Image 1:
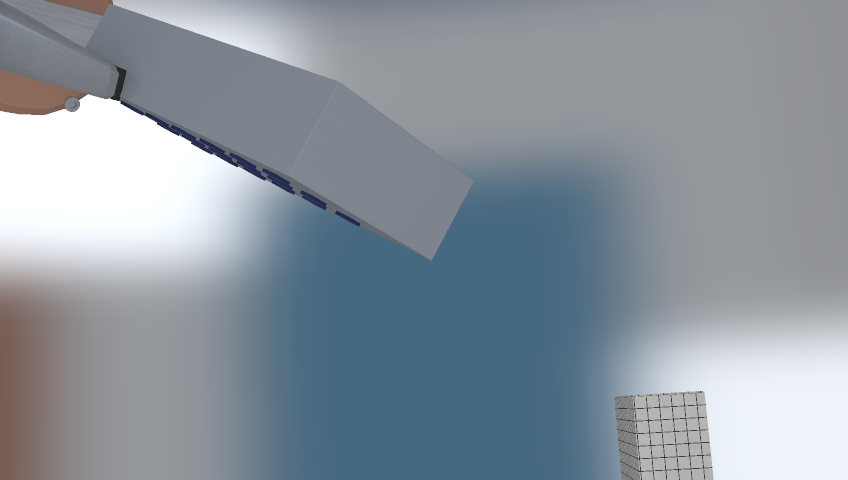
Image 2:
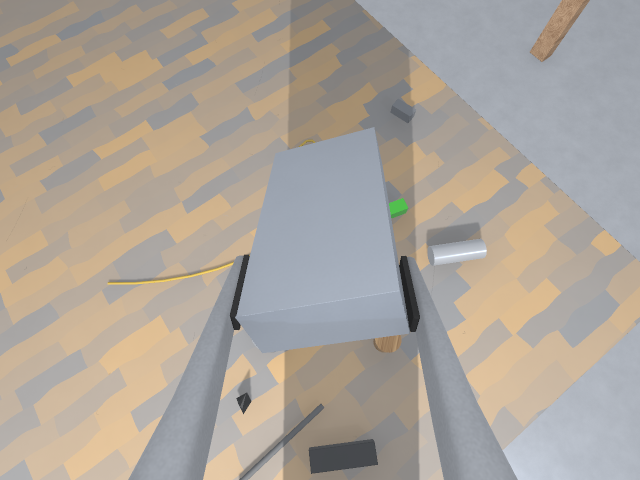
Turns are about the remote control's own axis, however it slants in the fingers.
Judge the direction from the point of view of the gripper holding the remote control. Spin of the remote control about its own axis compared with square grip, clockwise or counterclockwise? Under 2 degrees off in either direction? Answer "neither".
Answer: Counterclockwise

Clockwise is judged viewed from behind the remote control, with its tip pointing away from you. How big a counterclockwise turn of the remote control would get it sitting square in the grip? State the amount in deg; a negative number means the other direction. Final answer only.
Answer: -17

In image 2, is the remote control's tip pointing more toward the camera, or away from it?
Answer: Away

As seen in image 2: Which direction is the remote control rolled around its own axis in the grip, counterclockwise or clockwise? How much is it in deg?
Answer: 17 degrees counterclockwise

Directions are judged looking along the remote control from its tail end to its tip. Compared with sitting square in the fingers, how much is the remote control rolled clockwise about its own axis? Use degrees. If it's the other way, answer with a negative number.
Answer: -17

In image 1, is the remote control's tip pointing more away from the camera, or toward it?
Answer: Toward
